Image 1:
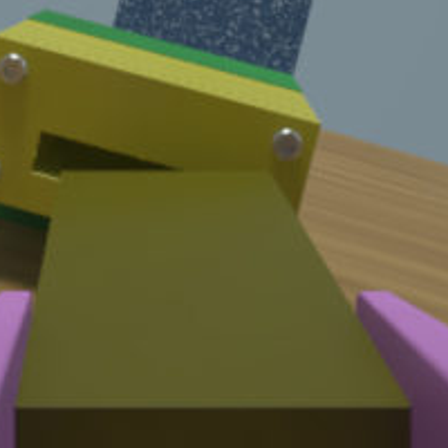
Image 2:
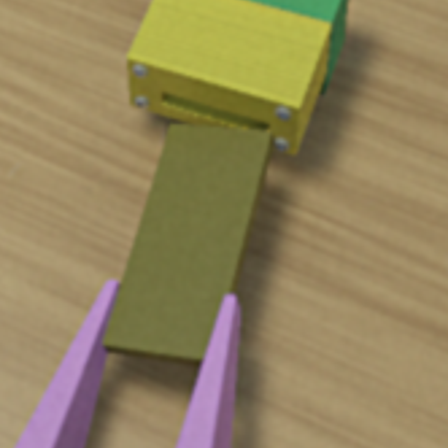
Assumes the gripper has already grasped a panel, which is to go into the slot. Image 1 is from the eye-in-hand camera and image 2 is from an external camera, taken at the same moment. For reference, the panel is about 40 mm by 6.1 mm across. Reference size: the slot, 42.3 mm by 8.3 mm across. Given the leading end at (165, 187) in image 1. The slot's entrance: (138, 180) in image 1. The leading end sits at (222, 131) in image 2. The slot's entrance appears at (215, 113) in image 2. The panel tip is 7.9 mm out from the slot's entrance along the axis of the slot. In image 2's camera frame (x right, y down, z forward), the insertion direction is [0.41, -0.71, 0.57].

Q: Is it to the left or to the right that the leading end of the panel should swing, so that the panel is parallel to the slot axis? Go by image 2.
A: Right
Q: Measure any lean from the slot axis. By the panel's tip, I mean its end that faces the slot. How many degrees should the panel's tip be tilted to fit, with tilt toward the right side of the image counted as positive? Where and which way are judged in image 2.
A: 5°
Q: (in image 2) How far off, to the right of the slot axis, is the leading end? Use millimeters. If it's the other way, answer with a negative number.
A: 4.9
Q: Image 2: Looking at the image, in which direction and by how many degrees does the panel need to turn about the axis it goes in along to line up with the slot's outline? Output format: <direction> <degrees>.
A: clockwise 14
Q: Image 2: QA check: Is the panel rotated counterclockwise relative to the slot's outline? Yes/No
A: Yes
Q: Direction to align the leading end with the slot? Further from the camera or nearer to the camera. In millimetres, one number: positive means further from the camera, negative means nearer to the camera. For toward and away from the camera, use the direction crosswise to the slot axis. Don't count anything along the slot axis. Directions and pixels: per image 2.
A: 3.0
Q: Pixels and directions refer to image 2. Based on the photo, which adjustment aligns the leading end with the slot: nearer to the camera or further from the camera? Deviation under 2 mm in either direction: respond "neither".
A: Further
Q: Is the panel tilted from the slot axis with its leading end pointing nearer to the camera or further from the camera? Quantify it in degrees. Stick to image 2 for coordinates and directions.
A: Further, 1°
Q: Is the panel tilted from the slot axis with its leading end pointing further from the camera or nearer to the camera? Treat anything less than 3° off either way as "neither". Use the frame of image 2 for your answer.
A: neither
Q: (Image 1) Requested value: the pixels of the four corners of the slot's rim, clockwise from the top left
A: (41, 131), (246, 188), (236, 229), (31, 171)
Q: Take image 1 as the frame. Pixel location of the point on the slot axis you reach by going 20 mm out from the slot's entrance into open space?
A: (131, 206)
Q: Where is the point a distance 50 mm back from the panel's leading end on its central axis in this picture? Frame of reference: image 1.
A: (183, 279)
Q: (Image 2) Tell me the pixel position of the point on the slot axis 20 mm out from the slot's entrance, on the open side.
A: (198, 155)
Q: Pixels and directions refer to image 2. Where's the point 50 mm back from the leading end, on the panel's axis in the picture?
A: (189, 245)
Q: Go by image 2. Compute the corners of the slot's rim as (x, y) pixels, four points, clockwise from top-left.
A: (162, 92), (269, 123), (268, 136), (163, 104)
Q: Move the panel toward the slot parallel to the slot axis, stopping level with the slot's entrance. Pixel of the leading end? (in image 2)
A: (228, 115)
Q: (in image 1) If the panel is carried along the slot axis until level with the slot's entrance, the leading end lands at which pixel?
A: (166, 177)
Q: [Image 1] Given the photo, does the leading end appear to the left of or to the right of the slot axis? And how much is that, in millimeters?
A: Right, 5.7 mm
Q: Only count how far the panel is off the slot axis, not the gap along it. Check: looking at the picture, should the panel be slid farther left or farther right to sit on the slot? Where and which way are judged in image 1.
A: Farther left
